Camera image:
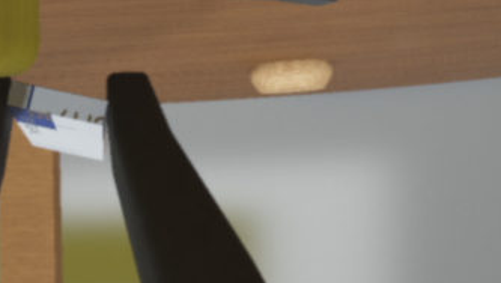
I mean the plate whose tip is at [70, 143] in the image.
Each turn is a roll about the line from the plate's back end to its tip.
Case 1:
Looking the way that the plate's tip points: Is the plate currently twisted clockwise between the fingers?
yes
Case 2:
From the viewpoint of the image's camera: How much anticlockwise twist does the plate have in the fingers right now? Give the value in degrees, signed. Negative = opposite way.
-13.5
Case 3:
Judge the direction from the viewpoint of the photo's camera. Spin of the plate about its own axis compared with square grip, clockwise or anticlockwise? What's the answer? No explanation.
clockwise
